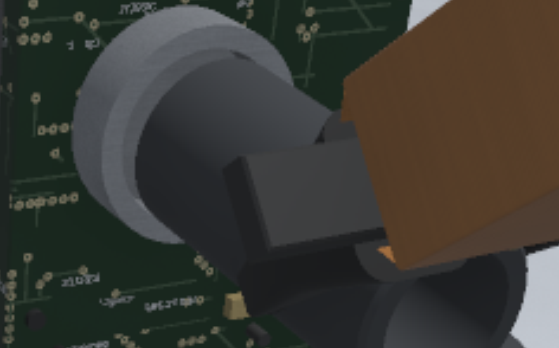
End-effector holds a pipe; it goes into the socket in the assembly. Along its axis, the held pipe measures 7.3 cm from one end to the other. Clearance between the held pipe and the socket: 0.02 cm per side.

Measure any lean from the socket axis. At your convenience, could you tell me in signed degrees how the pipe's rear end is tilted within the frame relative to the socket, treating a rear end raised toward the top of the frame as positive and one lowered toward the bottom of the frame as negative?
-2°
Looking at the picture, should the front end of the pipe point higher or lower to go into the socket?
lower
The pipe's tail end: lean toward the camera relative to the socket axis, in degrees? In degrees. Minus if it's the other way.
-4
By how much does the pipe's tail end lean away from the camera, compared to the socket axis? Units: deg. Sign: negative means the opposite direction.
4
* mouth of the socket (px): [200, 138]
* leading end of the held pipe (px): [212, 145]
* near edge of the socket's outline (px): [140, 96]
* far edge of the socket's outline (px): [257, 176]
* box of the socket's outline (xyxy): [121, 48, 277, 222]
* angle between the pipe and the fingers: 45 degrees
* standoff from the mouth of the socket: 4.4 mm
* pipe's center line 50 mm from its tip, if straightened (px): [358, 245]
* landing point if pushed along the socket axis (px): [200, 138]
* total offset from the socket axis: 0.0 mm
